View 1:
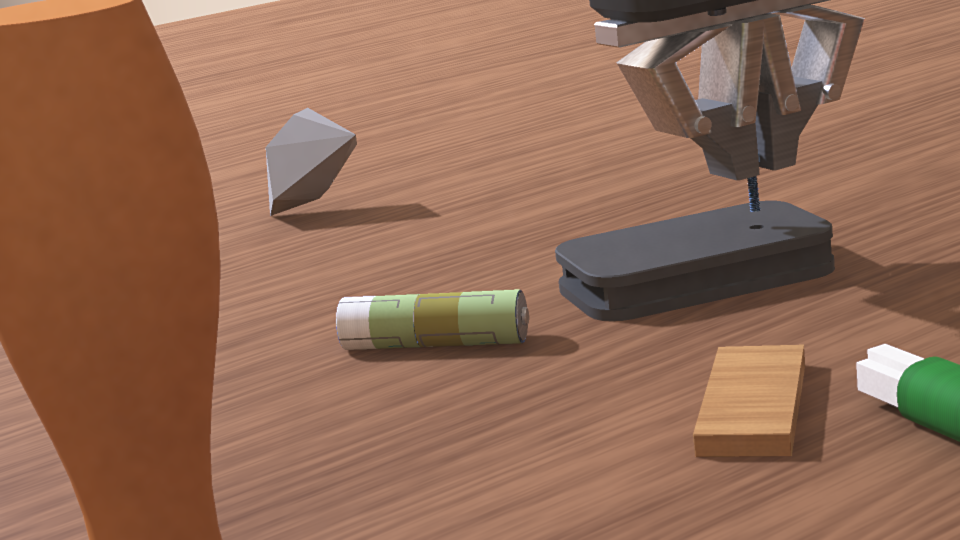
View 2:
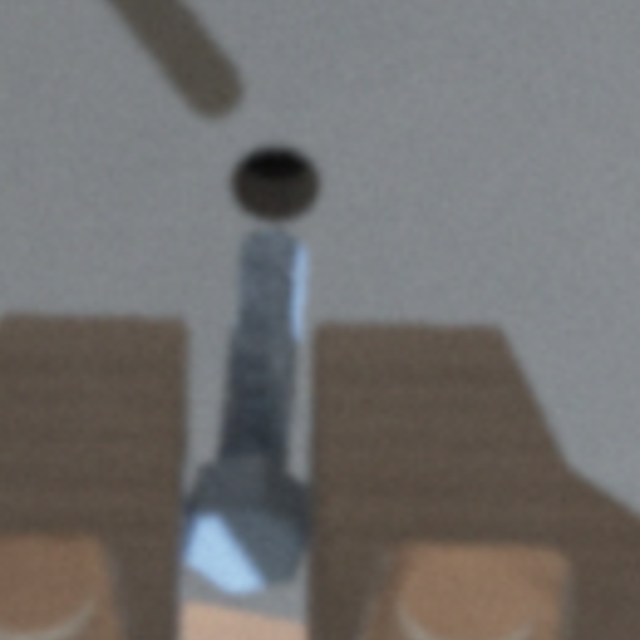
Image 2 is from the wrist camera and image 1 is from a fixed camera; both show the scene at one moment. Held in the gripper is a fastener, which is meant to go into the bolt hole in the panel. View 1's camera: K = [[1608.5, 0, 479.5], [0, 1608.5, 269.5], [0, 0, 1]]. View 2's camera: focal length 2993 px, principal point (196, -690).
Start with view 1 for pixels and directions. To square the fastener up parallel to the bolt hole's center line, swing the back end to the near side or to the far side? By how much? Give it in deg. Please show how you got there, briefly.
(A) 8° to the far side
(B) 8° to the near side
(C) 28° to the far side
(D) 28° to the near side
Tip at (755, 211)
10 mm back along its center line: (751, 176)
If it were straight, that would be at (752, 177)
The difference has a component of 1.3 px to the far side
At about 0.91 px/mm, that's 1.3 / 0.91 = 1.4 mm
Its back end leans asin(1.4 / 10) = 8° that way, so its tip points to the near side
Answer: B
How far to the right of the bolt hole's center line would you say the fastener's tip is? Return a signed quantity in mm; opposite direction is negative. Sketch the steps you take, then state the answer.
Tip at (755, 211), bolt hole at (756, 227)
Gap along the axis ≈ 4.7 mm
Pushed straight in, it lands at (756, 226)
Its miss has a component of 0.1 px left
Scale that way ≈ 3.57 px/mm
Offset = 0.1 / 3.57 = 0.0 mm
Answer: 0.0
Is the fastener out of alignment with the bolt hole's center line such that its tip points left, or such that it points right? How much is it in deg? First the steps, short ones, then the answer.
Tip at (755, 211)
10 mm back along its center line: (751, 176)
If it were straight, that would be at (752, 177)
The difference has a component of 1.0 px left
At about 3.59 px/mm, that's 1.0 / 3.59 = 0.3 mm
Its back end leans asin(0.3 / 10) = 2° that way, so its tip points right
Answer: 2° right
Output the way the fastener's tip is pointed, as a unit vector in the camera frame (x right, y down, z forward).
[0.13, 0.98, 0.16]
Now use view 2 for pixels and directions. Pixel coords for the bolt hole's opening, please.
(275, 184)
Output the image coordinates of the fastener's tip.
(272, 251)
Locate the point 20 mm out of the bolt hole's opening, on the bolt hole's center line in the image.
(273, 488)
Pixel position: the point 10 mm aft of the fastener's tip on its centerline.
(256, 425)
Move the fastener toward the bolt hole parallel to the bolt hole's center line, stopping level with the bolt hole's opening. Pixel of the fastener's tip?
(273, 187)
